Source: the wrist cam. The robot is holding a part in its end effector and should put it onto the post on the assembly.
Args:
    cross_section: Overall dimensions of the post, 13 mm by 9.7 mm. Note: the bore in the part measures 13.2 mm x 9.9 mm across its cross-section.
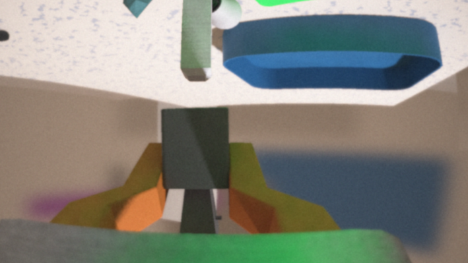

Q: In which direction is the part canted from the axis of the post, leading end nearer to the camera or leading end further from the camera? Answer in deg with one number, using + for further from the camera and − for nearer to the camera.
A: -2
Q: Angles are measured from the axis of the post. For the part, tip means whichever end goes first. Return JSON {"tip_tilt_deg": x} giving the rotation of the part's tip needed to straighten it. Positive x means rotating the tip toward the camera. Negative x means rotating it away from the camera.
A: {"tip_tilt_deg": -2}
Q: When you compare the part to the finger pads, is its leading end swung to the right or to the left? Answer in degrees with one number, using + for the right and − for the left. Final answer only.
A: -1
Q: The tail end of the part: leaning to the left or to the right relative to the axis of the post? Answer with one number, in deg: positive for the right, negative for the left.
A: +1
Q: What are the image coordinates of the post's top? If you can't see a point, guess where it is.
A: (196, 78)
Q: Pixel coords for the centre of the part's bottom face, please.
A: (197, 110)
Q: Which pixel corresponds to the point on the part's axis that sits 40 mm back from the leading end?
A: (200, 225)
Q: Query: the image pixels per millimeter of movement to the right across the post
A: 2.9
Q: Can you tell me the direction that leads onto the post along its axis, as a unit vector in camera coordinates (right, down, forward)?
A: [0.00, -0.99, -0.10]
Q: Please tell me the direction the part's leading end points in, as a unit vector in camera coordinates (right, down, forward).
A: [-0.01, -0.99, -0.13]
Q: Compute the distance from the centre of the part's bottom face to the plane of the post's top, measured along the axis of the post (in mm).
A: 11.2 mm
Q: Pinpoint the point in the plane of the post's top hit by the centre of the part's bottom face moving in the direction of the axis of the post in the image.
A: (197, 78)
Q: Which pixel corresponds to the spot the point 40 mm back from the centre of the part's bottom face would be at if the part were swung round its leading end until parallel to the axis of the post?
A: (198, 226)
